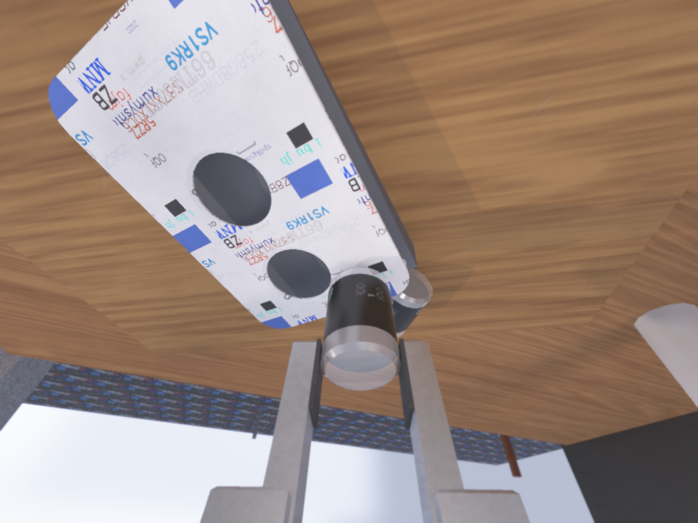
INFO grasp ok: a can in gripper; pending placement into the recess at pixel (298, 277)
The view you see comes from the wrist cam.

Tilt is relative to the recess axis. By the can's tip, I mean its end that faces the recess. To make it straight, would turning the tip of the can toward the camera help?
Yes
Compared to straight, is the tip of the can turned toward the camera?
No
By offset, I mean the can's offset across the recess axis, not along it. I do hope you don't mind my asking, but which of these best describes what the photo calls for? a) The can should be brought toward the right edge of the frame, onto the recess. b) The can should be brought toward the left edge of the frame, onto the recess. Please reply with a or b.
b
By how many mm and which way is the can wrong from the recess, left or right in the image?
32.1 mm right
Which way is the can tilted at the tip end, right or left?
Left
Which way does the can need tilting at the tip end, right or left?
Right
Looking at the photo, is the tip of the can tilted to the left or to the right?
To the left.
